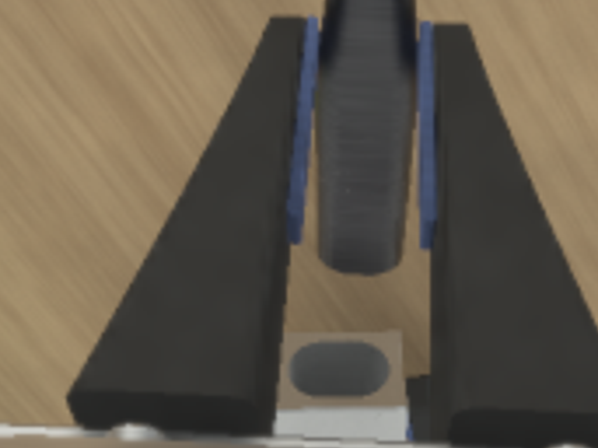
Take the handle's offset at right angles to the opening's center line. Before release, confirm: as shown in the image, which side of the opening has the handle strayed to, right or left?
Right

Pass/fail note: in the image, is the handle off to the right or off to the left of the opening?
Off to the right

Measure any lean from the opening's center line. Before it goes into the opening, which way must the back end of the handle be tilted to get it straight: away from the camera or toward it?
The back end must be tilted 16° away from the camera.
